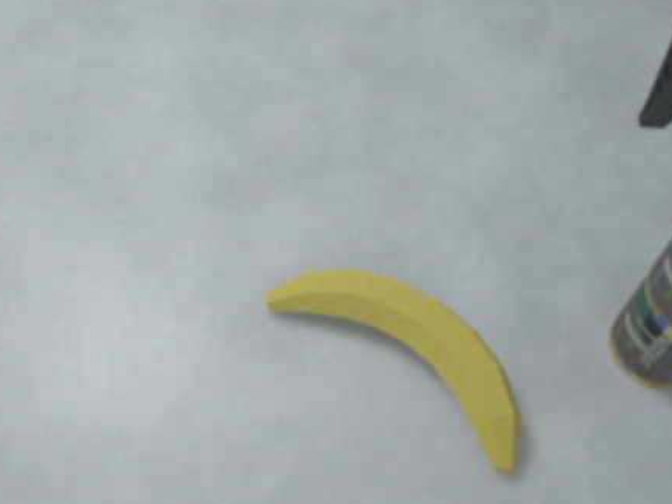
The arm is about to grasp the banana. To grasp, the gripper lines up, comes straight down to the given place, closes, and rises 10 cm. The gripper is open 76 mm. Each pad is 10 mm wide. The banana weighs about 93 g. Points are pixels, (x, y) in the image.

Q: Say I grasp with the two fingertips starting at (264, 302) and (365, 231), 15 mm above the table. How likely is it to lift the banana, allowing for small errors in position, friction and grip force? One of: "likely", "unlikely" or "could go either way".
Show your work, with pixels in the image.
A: Way in: clear.
The fingers overlap it by 8 mm from their tips.
They meet a corner or a slope.
That's too steep for friction to hold.
Answer: unlikely
